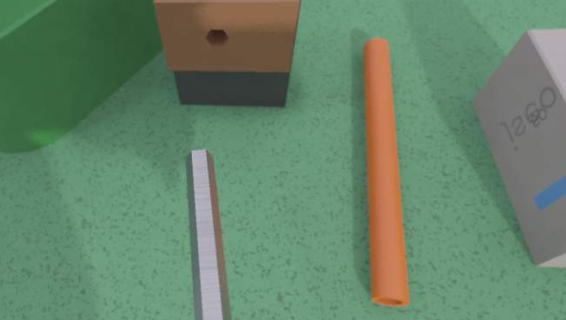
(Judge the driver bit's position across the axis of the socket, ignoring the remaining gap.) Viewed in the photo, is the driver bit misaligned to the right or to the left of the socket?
Left

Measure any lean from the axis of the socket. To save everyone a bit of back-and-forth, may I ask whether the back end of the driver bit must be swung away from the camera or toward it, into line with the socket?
Away

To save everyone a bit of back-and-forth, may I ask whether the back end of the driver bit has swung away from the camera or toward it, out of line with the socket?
Toward

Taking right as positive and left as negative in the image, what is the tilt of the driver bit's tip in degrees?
-9°

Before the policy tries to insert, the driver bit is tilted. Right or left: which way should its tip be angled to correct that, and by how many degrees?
Right, 9 degrees

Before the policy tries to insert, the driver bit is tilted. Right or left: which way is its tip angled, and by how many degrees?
Left, 9 degrees
